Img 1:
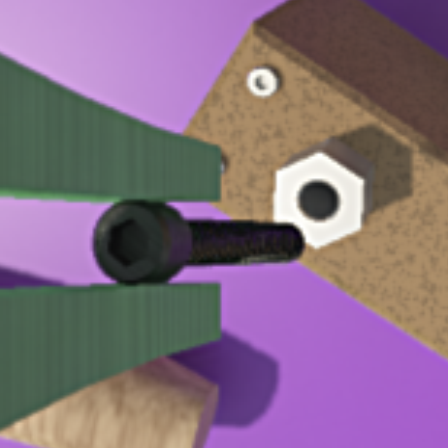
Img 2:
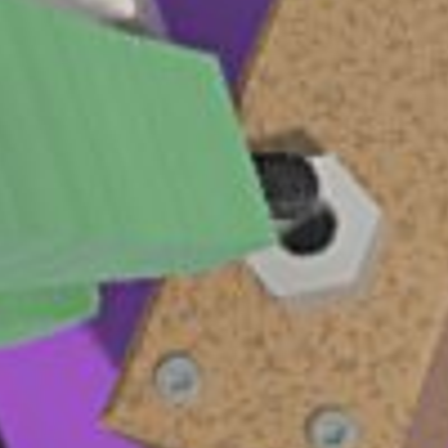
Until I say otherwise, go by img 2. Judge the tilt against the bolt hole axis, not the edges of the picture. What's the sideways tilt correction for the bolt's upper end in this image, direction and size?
Right, 15°
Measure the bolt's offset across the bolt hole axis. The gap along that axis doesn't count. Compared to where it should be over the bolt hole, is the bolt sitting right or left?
right
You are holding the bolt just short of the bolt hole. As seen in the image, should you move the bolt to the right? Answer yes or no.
No
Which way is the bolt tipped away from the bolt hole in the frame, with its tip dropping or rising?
rising
